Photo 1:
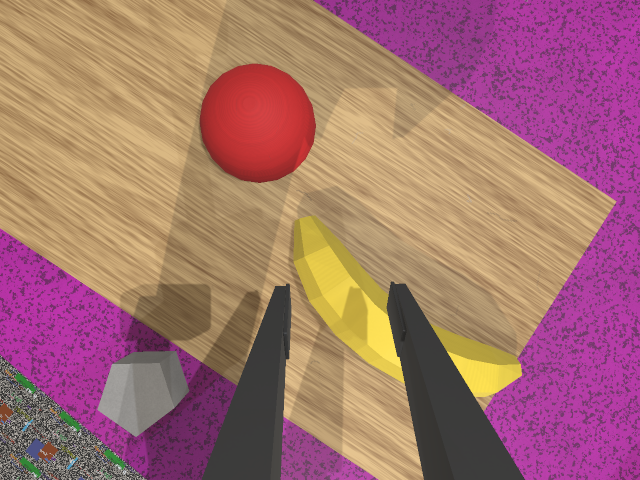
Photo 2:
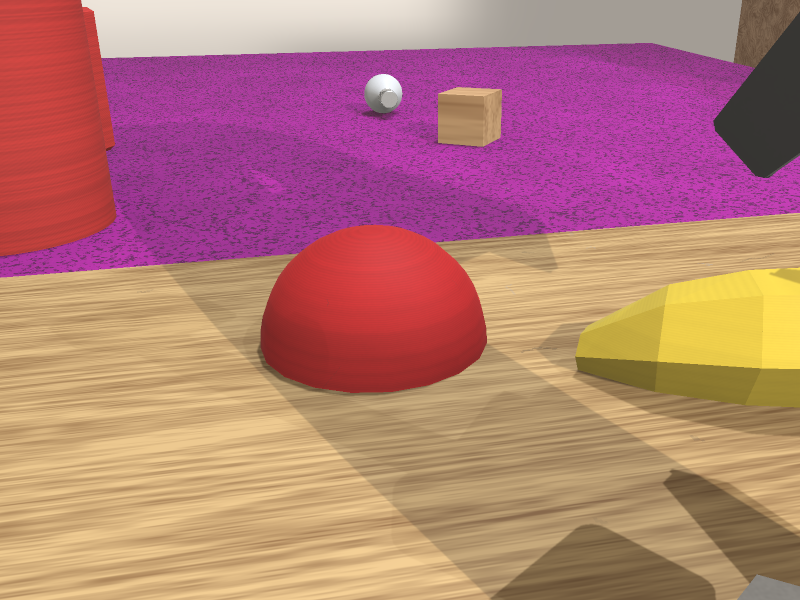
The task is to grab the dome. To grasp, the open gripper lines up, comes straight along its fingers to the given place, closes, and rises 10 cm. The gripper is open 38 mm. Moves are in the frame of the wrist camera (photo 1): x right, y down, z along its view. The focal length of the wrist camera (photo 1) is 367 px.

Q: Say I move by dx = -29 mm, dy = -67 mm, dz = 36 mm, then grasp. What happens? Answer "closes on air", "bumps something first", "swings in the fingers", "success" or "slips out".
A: closes on air
